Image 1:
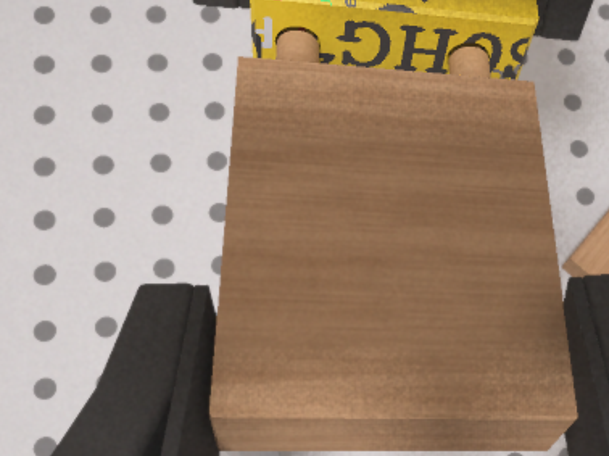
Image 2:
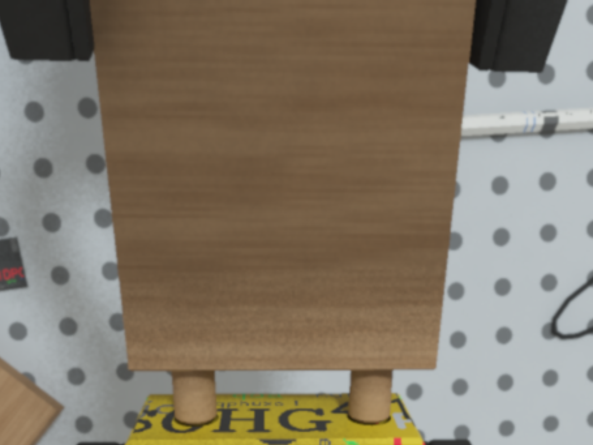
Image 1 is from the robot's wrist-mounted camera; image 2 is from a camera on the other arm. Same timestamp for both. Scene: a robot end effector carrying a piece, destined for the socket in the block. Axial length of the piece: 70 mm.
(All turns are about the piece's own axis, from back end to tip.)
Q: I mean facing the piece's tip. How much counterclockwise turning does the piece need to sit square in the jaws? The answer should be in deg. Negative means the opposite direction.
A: -7

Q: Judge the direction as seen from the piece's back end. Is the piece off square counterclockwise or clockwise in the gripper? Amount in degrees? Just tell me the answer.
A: 7° clockwise

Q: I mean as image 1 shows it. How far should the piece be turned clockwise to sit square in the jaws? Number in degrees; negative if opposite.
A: -7
